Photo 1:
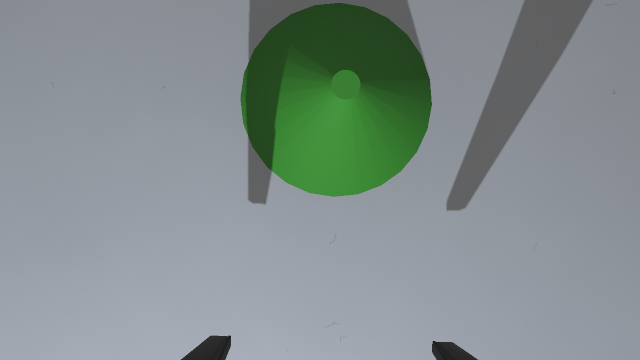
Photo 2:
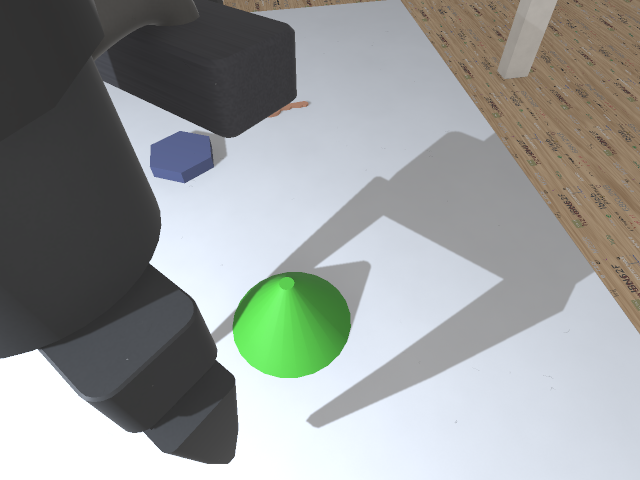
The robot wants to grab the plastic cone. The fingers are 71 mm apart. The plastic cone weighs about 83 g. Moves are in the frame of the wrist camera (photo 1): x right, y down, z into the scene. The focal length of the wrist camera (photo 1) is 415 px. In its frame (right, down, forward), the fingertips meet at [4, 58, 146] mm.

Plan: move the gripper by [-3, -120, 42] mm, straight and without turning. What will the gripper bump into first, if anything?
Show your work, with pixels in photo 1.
Path of the gripper's tip: [332, 343] to [322, 43]
Height above the table: 39 mm to -12 mm
After 78 mm, a finger hits the plastic cone at [410, 141].
Answer: The plastic cone

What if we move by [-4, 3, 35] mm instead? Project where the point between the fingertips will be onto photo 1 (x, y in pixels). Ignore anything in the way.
[319, 319]

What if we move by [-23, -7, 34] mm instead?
[277, 295]

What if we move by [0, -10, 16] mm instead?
[330, 302]

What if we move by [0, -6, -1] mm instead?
[332, 328]
